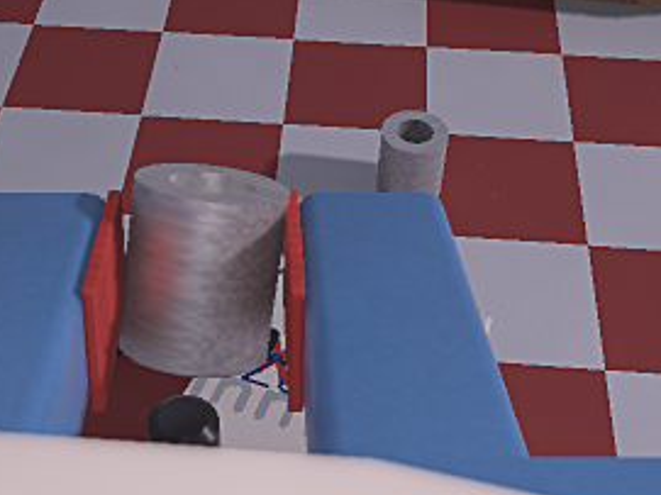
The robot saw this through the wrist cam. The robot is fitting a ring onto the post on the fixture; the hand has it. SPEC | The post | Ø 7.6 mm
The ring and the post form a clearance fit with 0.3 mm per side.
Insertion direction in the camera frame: [0.00, 0.69, 0.72]
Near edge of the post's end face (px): (184, 438)

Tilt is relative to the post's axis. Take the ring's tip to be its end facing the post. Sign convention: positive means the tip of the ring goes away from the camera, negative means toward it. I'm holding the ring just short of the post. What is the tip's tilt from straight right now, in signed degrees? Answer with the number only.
-28.3

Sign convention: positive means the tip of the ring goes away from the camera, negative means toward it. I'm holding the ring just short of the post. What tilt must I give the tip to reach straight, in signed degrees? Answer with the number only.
28.3
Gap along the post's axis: 11.2 mm
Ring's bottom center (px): (192, 349)

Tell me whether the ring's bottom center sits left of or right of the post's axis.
Right

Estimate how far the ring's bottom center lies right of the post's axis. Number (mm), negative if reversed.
1.4
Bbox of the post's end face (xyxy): [157, 396, 208, 438]
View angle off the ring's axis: 68.3°
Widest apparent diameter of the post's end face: 51 px
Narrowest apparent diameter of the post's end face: 41 px
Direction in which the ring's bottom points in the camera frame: [-0.13, 0.95, 0.29]

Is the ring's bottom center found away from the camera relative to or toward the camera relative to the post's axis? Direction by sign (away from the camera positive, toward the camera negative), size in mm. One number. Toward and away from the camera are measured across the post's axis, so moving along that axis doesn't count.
-0.2

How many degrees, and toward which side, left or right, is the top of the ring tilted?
10.1 degrees, right
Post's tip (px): (183, 417)
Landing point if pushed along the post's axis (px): (196, 418)
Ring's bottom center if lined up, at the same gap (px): (177, 348)
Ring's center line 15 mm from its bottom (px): (210, 199)
